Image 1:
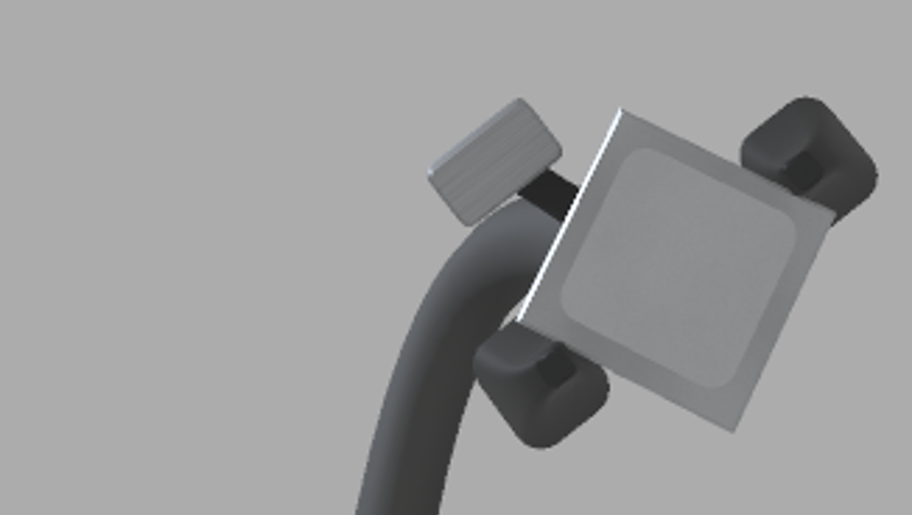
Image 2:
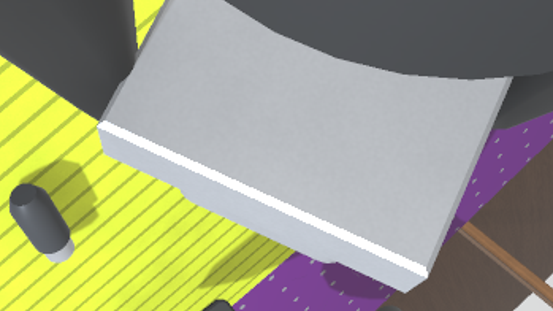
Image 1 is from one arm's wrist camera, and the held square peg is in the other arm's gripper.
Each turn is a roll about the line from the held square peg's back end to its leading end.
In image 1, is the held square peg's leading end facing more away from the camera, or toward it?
Toward
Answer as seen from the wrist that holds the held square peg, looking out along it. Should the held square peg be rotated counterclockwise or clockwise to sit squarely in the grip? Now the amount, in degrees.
26° counterclockwise
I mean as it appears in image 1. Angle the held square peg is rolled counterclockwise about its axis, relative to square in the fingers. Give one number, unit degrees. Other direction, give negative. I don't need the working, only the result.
26
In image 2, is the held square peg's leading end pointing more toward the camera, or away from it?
Away
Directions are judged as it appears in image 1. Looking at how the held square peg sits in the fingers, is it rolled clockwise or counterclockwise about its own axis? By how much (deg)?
26° counterclockwise
